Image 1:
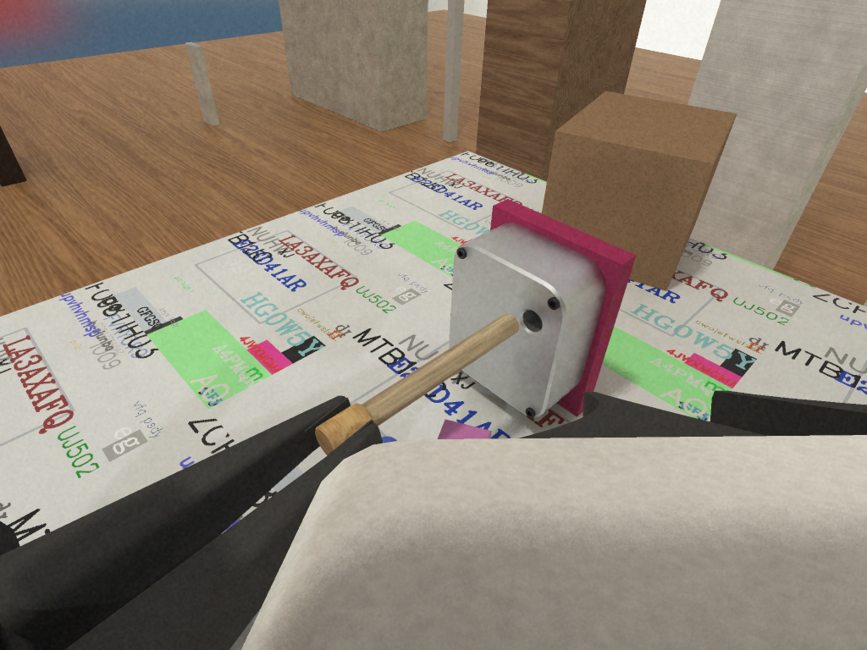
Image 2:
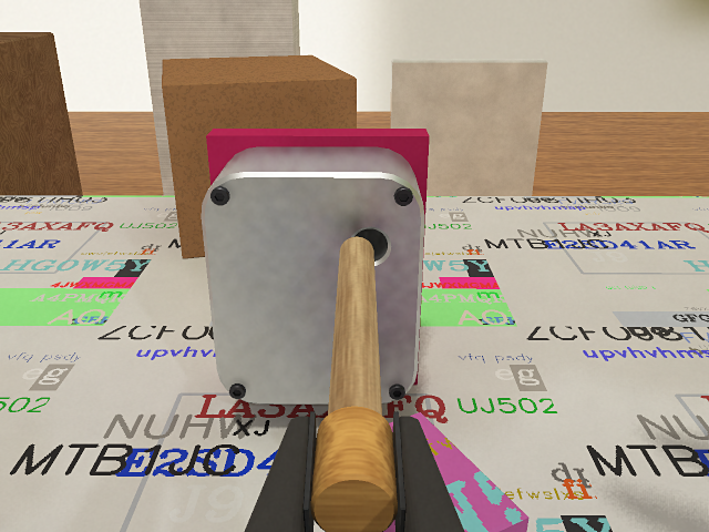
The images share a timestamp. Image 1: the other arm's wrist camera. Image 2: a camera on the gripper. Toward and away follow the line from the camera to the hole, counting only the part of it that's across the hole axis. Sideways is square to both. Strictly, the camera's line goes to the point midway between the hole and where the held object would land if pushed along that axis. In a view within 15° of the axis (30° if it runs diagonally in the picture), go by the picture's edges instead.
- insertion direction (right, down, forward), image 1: [0.72, -0.42, 0.55]
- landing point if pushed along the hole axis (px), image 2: [356, 239]
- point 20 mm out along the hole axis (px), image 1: [495, 346]
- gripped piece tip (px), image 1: [510, 323]
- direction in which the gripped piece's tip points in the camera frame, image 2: [0.01, -0.41, 0.91]
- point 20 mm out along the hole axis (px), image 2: [371, 281]
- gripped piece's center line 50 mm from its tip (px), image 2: [355, 371]
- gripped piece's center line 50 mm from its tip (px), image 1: [406, 391]
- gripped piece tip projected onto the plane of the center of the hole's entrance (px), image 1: [524, 314]
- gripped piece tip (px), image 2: [356, 252]
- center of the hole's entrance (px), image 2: [369, 246]
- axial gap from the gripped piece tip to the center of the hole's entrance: 8.2 mm
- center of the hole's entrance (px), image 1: [530, 322]

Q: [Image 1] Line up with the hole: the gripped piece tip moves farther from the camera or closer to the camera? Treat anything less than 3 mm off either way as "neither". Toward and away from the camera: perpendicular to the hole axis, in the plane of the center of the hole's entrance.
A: neither
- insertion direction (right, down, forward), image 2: [0.01, -0.41, 0.91]

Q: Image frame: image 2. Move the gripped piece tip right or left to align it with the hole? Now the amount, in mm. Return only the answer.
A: right, 3.2 mm

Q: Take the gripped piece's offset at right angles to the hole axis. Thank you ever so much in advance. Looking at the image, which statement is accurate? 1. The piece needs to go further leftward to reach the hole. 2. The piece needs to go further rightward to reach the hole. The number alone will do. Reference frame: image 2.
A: 2
